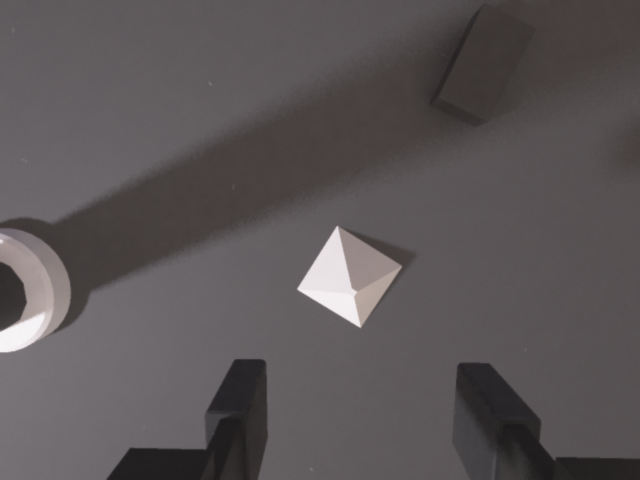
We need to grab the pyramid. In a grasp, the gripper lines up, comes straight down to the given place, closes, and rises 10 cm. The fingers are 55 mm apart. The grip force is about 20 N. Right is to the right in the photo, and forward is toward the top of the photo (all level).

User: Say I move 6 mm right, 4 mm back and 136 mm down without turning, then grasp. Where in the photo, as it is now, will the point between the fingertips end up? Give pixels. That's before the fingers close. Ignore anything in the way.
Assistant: (352, 287)

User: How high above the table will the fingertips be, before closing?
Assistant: 27 mm

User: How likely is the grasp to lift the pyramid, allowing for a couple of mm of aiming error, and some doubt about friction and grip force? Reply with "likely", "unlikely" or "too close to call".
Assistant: unlikely

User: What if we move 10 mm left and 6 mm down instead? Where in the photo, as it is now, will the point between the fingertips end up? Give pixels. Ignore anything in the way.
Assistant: (325, 389)

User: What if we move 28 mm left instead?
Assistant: (266, 400)
